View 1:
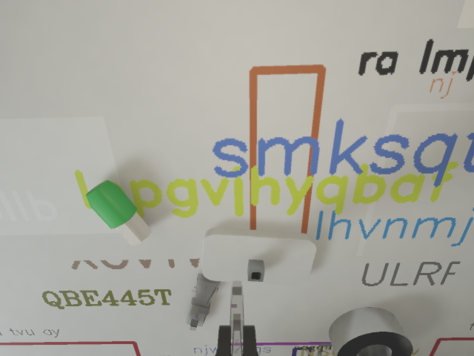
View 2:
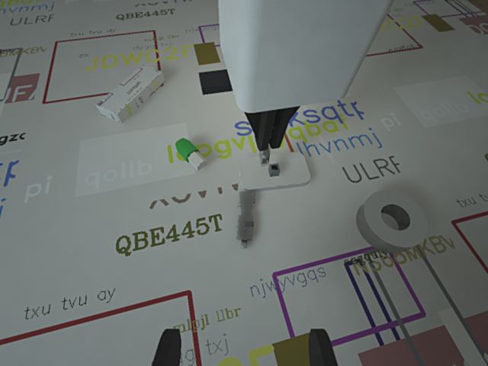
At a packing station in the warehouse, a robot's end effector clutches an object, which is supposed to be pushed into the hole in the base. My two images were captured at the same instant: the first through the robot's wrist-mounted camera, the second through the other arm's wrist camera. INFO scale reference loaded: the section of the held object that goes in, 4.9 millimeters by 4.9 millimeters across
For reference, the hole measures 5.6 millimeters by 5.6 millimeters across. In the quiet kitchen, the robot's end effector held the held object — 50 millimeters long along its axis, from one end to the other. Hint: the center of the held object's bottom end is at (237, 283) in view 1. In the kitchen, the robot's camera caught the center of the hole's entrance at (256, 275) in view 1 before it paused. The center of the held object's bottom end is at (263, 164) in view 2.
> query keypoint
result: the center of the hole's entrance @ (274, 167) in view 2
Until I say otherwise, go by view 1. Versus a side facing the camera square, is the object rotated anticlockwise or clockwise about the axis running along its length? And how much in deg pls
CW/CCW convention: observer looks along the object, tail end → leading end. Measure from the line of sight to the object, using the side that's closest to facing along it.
Hard to tell from this view: probably between 18° clockwise and 19° anticlockwise. A closer look or another angle would help.
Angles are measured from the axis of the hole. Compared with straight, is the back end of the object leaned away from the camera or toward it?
Toward the camera
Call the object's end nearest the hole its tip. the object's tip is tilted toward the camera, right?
no
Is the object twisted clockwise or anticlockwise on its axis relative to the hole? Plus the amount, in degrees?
Hard to tell from this view: probably between 22° clockwise and 16° anticlockwise. I'd look again from closer, or from another side.
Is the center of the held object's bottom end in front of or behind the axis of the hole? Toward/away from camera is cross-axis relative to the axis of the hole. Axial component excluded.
In front
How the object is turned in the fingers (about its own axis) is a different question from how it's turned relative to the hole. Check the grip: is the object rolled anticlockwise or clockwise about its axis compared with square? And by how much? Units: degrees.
Unclear from this view: probably between 10° clockwise and 27° anticlockwise. I'd look again from closer, or from another side.
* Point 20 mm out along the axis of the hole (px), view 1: (258, 307)
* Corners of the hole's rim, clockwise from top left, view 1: (251, 271), (261, 272), (260, 279), (250, 279)
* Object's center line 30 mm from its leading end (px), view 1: (237, 335)
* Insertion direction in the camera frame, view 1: [0.01, -0.44, 0.90]
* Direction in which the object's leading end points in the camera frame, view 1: [0.00, -0.38, 0.92]
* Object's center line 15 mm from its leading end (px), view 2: (264, 153)
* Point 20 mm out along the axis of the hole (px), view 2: (277, 154)
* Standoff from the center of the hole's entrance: 6.6 mm
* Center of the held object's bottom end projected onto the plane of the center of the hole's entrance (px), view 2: (262, 168)
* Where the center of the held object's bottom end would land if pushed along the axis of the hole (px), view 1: (237, 274)
